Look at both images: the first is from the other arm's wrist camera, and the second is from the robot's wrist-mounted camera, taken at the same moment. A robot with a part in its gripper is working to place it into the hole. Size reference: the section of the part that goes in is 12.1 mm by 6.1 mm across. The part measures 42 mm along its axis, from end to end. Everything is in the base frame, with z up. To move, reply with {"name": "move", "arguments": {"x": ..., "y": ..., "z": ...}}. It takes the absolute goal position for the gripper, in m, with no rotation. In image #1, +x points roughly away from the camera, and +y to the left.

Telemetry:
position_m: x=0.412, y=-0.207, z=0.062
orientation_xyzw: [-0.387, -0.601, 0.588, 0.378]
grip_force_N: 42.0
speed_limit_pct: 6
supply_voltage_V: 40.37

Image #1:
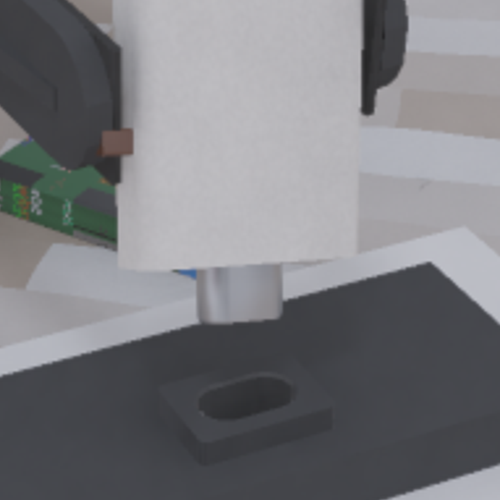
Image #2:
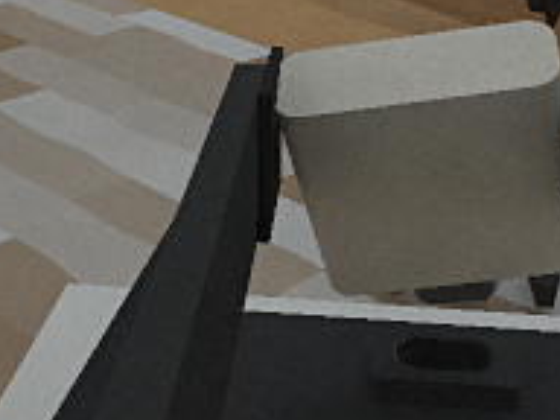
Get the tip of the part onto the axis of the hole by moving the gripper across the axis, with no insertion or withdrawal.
{"name": "move", "arguments": {"x": 0.411, "y": -0.208, "z": 0.062}}
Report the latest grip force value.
42.0 N
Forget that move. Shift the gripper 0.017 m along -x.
{"name": "move", "arguments": {"x": 0.395, "y": -0.207, "z": 0.062}}
